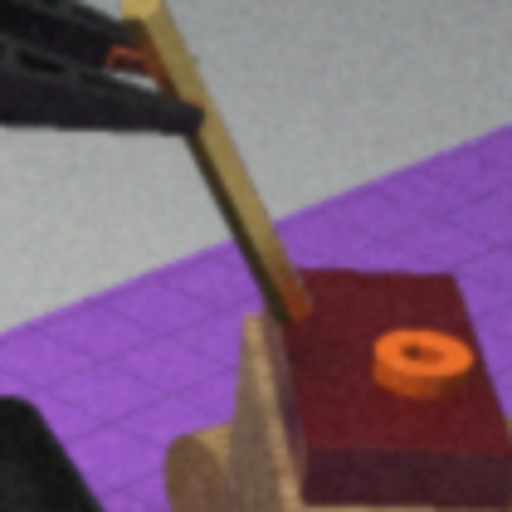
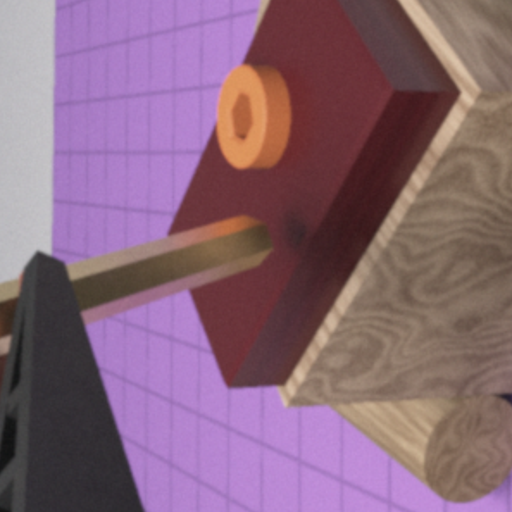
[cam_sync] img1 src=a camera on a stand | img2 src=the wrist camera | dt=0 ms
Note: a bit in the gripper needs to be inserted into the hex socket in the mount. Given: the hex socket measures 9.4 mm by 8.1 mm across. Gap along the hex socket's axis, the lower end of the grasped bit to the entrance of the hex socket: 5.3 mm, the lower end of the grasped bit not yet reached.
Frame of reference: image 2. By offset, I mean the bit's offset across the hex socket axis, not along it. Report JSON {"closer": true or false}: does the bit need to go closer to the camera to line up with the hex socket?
{"closer": false}

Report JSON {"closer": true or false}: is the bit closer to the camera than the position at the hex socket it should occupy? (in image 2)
{"closer": true}

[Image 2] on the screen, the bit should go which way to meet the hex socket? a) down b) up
b

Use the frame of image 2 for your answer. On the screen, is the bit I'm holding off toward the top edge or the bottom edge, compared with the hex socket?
bottom

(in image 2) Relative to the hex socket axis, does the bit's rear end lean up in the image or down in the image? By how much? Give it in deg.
down, 7°

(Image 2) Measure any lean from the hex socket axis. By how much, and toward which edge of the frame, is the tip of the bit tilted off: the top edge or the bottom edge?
7° toward the top edge

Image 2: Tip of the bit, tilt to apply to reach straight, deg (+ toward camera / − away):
31°

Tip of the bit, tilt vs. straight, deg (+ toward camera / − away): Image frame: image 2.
-31°

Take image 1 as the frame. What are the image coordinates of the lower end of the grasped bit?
(293, 311)

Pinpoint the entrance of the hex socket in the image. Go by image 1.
(424, 351)

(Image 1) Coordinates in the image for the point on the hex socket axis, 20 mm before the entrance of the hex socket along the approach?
(437, 258)

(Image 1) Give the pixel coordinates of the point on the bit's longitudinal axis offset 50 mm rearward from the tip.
(203, 131)

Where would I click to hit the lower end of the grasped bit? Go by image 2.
(252, 239)

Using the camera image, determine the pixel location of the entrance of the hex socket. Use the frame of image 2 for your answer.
(239, 116)

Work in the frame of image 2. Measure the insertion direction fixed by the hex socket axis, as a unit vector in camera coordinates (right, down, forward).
[0.94, 0.02, 0.34]

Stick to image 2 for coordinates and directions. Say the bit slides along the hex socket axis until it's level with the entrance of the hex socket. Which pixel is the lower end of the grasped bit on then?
(280, 239)

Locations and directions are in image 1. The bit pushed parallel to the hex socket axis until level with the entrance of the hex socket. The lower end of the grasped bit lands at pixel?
(290, 335)

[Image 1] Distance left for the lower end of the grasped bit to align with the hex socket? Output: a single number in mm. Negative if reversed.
-26.1
